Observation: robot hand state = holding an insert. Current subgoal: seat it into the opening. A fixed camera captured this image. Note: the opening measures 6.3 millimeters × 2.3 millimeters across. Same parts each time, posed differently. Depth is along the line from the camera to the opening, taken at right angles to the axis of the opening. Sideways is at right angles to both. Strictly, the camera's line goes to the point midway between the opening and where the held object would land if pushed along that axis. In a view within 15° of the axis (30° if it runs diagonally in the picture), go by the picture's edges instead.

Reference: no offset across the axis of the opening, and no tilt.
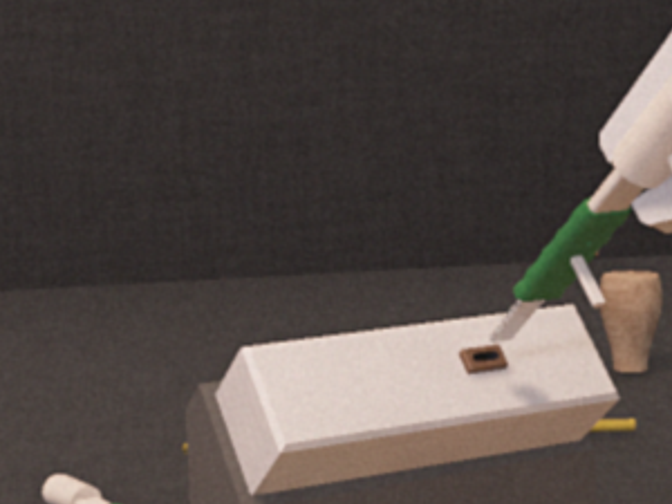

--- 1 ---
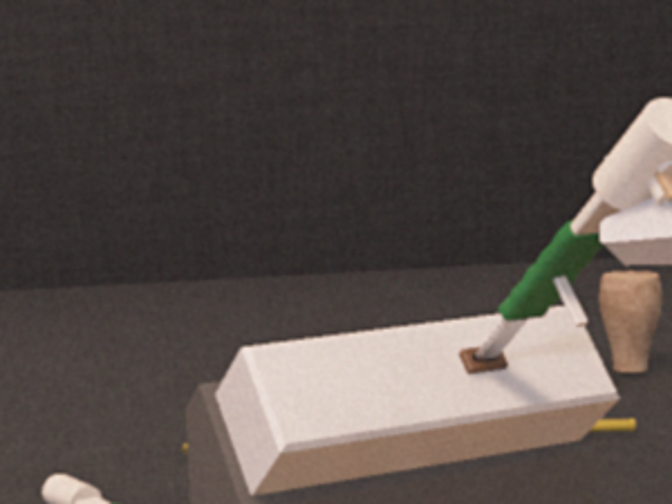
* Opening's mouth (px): (485, 356)
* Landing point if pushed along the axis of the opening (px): (486, 356)
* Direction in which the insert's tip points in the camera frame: [-0.26, 0.54, 0.80]
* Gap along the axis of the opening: 0 mm

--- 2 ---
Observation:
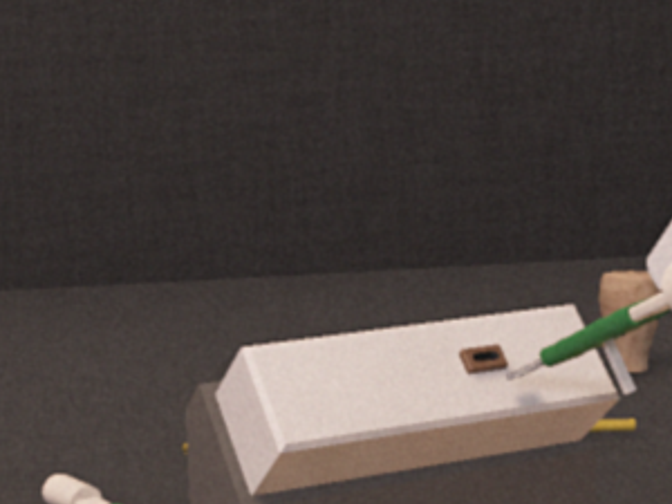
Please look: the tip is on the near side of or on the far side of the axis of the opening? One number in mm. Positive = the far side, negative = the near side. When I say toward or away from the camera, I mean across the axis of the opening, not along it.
0
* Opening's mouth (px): (485, 356)
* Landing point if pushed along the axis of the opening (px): (512, 379)
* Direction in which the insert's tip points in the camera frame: [-0.32, 0.30, 0.90]
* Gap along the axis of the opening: 2 mm

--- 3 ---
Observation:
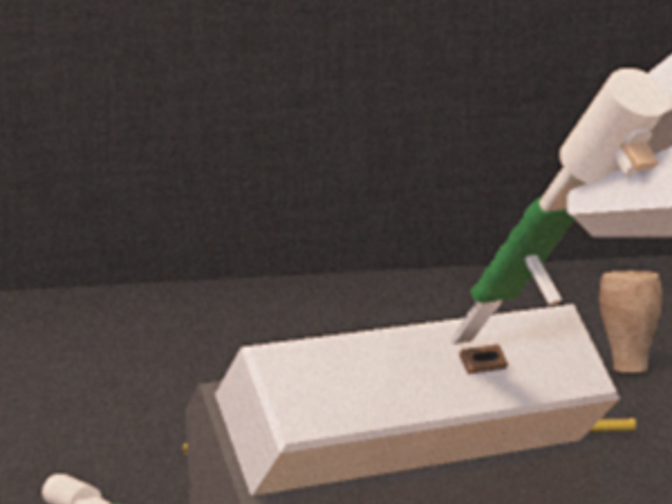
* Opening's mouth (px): (485, 356)
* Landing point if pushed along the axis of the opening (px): (457, 344)
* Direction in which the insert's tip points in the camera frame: [-0.25, 0.57, 0.78]
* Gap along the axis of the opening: 2 mm

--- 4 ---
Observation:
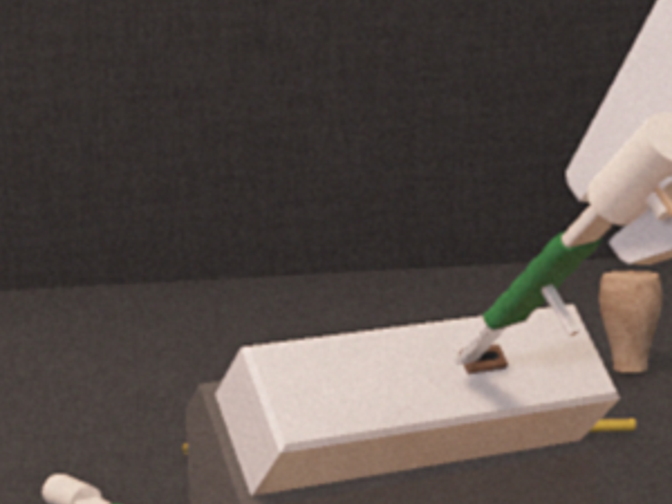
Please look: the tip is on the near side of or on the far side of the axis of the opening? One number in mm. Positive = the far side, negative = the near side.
-6
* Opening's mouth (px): (485, 356)
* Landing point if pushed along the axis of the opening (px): (462, 364)
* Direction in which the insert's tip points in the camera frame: [-0.31, 0.52, 0.80]
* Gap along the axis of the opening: 2 mm

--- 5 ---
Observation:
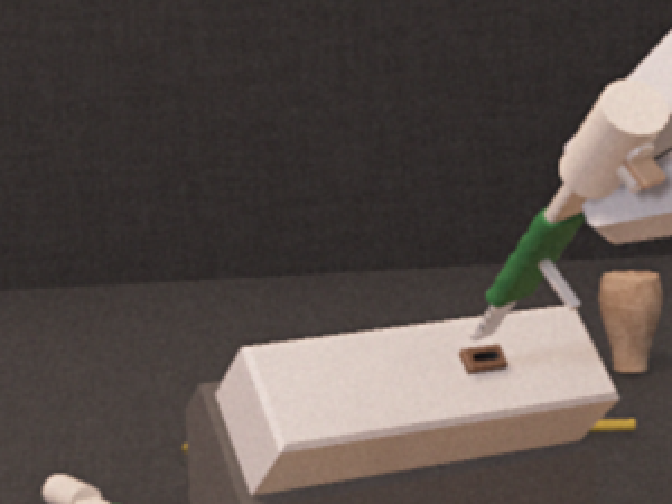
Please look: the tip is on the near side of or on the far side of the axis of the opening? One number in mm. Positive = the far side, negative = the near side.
-7
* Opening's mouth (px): (485, 356)
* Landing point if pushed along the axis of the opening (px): (456, 367)
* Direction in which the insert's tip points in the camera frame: [-0.14, 0.49, 0.86]
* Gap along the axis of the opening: 12 mm
